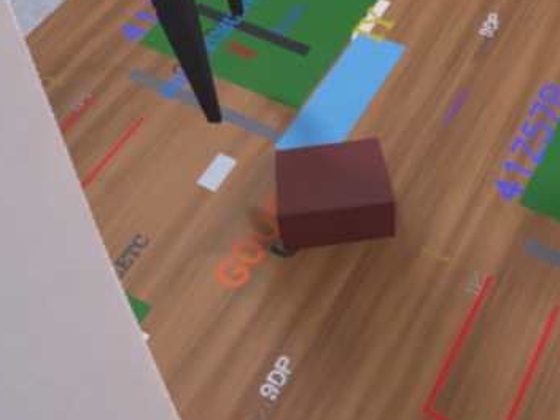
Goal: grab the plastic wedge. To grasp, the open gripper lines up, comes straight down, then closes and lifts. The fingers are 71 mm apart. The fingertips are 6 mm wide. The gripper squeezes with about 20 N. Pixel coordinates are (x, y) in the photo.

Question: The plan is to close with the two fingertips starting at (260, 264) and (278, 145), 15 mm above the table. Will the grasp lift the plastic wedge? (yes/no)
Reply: no
